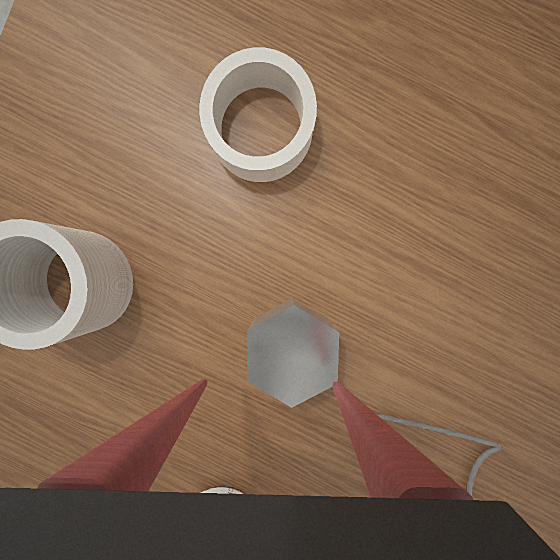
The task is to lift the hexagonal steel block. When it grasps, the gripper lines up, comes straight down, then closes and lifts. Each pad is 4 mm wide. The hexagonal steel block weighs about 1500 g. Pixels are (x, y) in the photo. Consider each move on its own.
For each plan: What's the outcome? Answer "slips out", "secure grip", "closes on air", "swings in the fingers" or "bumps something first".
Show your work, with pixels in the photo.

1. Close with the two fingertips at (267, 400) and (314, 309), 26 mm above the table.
Way in: clear.
The fingers overlap it by 13 mm from their tips.
Width at the pads: 73 mm
Once gripped, the pads press on it about 5° from head-on.
Weight: about 1500 g
Center of mass: (291, 347), 1 mm horizontally from the middle of where it's gripped
The pads can hold that.
Answer: secure grip

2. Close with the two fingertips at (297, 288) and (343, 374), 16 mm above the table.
Way in: clear.
The fingers overlap it by 23 mm from their tips.
They meet a corner or a slope.
That's too steep for friction to hold.
Answer: slips out

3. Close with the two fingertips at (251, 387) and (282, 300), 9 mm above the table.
Way in: a finger hits the hexagonal steel block at (289, 307).
Answer: bumps something first

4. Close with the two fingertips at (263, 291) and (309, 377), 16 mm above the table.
Way in: a finger hits the hexagonal steel block at (313, 395).
Answer: bumps something first

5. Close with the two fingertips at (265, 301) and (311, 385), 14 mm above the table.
Way in: clear.
The fingers overlap it by 26 mm from their tips.
Width at the pads: 73 mm
Once gripped, the pads press on it head-on.
Weight: about 1500 g
Center of mass: (291, 347), 2 mm horizontally from the middle of where it's gripped
The pads can hold that.
Answer: secure grip
